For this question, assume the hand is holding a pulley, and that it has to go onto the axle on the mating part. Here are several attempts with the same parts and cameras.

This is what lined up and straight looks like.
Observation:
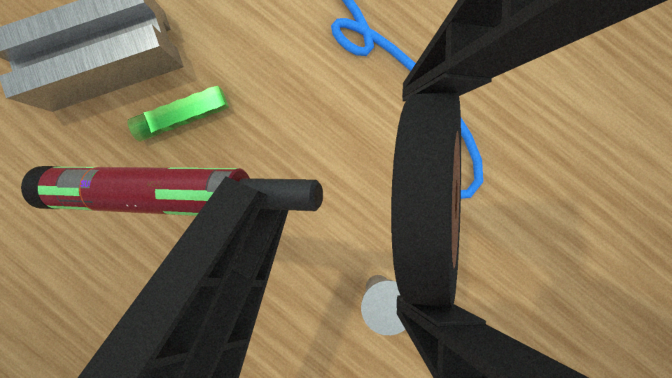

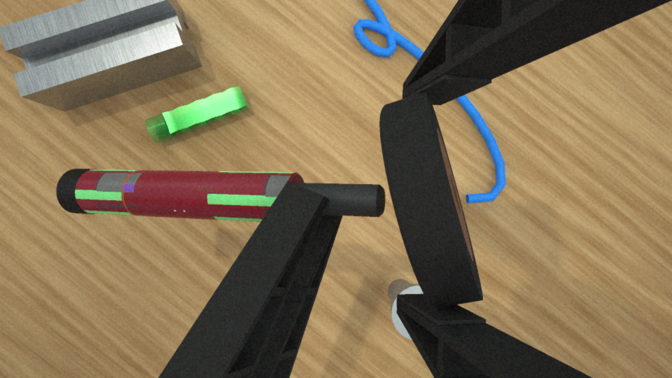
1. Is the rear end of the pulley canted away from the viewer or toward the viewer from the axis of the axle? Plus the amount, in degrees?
Toward, 1.4 degrees
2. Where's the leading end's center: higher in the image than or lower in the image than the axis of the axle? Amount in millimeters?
Lower, 0.6 mm
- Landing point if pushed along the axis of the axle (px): (381, 203)
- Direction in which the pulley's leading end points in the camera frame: [-0.92, 0.25, 0.30]

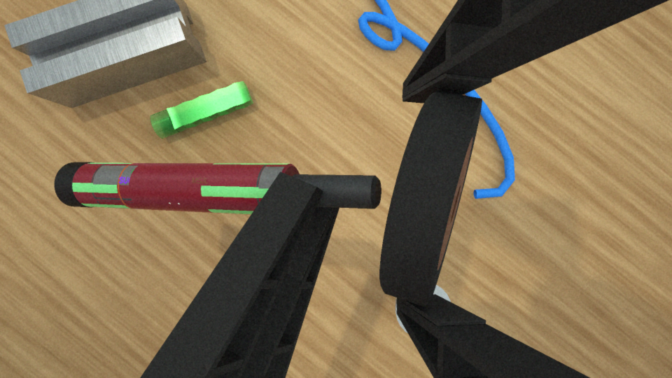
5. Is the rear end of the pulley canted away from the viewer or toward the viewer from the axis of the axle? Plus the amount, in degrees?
Away, 0.4 degrees
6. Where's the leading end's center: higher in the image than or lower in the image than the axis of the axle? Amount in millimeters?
0.0 mm
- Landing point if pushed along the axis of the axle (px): (379, 192)
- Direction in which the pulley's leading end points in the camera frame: [-0.92, -0.24, 0.31]

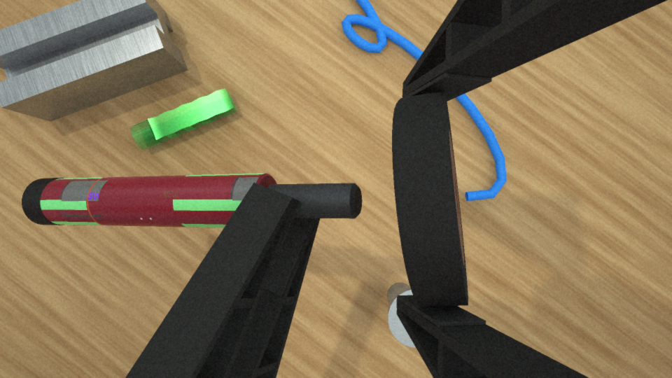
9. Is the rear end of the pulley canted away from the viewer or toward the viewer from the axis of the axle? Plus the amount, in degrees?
Away, 1.1 degrees
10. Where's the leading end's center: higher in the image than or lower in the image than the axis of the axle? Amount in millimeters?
Lower, 0.1 mm
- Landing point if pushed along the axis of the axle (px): (366, 201)
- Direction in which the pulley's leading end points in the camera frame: [-0.95, 0.11, 0.29]

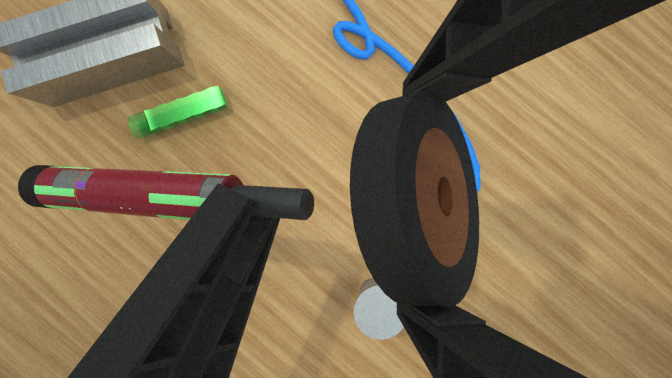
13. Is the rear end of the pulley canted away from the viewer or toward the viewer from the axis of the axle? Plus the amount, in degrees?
Toward, 16.4 degrees
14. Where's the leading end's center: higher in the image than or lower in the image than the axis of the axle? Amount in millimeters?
Higher, 2.6 mm
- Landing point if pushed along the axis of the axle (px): (311, 195)
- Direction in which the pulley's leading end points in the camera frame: [-0.81, 0.11, 0.57]

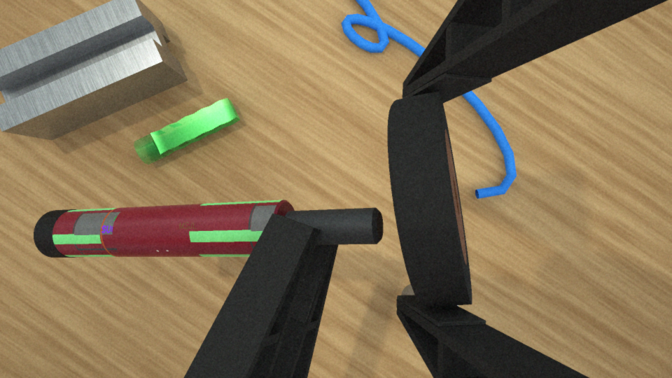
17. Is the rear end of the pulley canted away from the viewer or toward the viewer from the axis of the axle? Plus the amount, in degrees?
Away, 0.2 degrees
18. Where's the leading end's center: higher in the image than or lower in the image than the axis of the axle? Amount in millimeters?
Higher, 5.4 mm
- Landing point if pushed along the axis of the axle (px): (386, 203)
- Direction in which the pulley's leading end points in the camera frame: [-0.94, 0.15, 0.31]
